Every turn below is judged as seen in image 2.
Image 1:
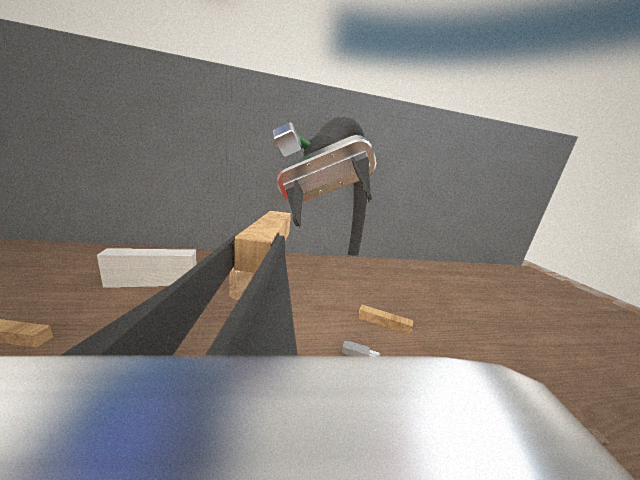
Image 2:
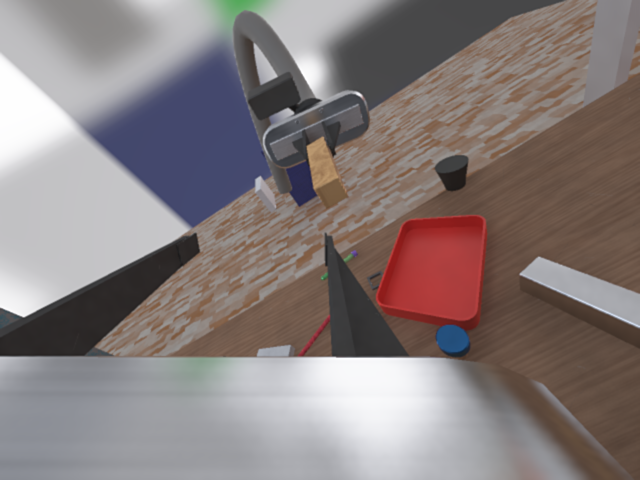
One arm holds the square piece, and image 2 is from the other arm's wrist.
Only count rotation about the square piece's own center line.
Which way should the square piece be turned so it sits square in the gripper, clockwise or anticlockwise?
Clockwise
